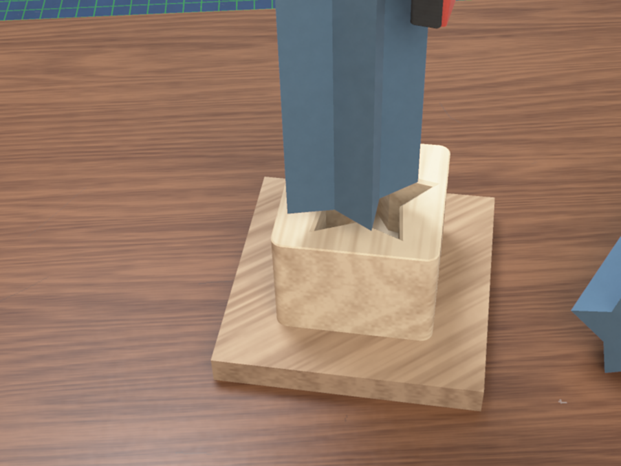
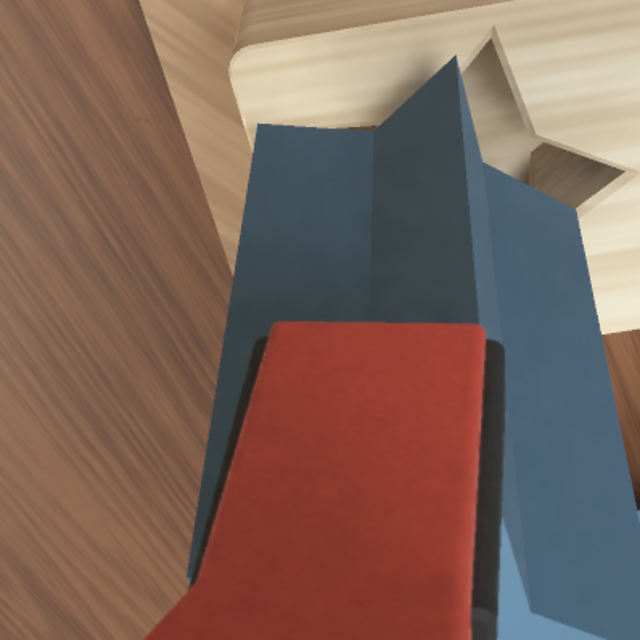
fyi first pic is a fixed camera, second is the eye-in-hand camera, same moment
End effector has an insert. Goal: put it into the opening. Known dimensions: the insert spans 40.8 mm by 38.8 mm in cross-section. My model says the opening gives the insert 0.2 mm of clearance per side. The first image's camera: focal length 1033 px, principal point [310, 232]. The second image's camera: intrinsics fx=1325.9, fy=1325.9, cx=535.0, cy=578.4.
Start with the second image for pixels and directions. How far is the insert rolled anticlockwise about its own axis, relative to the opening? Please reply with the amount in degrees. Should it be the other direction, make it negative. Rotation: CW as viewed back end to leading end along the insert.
-8

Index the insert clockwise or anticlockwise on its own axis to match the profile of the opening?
anticlockwise

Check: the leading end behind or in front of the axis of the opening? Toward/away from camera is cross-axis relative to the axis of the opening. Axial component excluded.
in front
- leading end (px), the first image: [346, 183]
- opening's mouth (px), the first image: [364, 192]
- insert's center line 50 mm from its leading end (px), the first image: [345, 42]
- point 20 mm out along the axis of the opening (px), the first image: [364, 142]
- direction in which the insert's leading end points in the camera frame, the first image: [0.03, 0.71, 0.70]
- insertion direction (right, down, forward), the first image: [0.03, 0.71, 0.70]
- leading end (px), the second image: [408, 214]
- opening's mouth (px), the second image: [466, 201]
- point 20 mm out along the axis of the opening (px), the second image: [473, 280]
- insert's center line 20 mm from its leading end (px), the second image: [410, 300]
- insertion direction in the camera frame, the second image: [-0.08, -0.70, 0.71]
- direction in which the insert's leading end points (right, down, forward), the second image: [-0.08, -0.70, 0.71]
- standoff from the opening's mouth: 9.6 mm
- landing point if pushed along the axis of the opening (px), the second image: [407, 178]
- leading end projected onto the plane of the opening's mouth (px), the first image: [346, 207]
